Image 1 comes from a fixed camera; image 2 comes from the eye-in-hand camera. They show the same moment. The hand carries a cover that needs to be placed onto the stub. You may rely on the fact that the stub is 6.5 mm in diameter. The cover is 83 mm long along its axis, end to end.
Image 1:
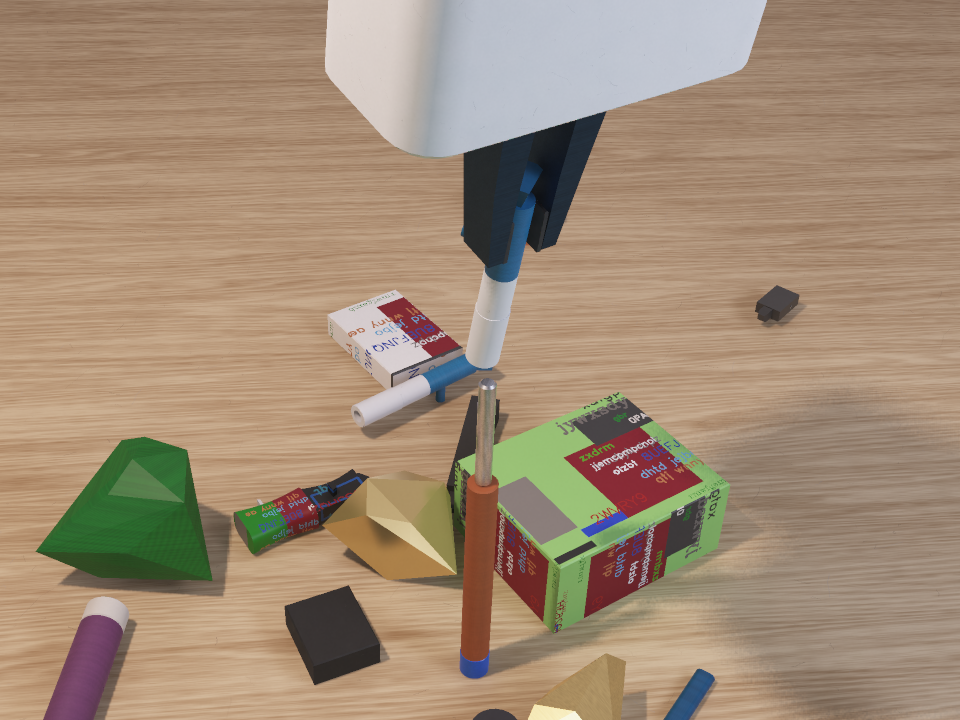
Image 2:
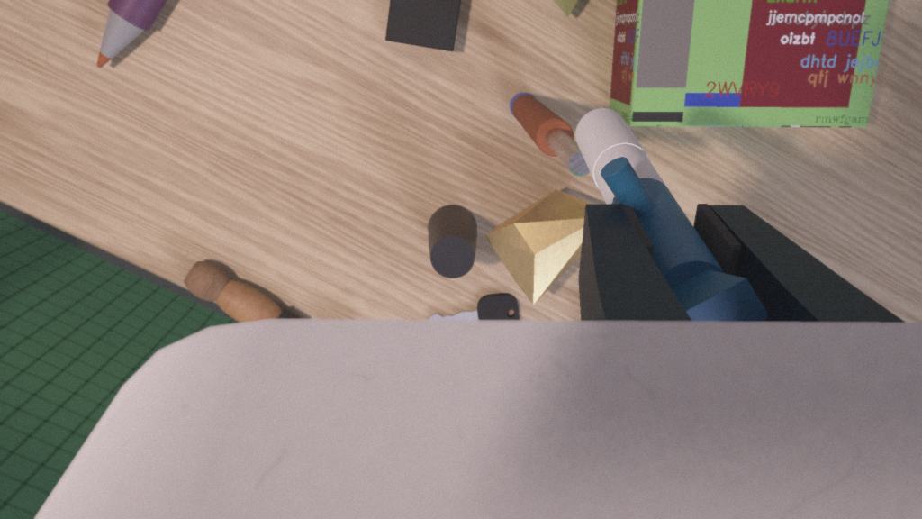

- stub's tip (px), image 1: (487, 382)
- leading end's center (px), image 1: (482, 356)
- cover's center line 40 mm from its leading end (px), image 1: (500, 275)
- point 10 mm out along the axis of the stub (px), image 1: (488, 359)
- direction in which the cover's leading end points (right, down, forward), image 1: [-0.15, 0.68, 0.72]
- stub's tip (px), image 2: (581, 164)
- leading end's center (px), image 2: (600, 132)
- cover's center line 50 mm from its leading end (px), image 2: (651, 223)
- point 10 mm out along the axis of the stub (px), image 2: (588, 171)
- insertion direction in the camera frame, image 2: [-0.01, -0.30, 0.96]
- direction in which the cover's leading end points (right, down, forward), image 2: [-0.01, -0.48, 0.88]
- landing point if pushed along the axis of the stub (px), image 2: (596, 129)
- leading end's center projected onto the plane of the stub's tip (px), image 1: (481, 366)

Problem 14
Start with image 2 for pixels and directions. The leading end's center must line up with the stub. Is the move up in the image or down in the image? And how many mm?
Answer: down, 9 mm

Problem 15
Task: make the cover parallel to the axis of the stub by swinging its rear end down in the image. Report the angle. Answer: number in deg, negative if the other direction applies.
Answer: -12

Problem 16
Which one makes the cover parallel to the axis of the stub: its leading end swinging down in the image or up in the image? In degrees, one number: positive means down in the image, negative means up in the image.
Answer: 12

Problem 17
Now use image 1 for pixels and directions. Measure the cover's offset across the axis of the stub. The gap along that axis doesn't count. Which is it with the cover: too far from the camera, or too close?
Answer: Too far from the camera, 9 mm.

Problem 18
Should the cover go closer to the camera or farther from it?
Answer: Closer
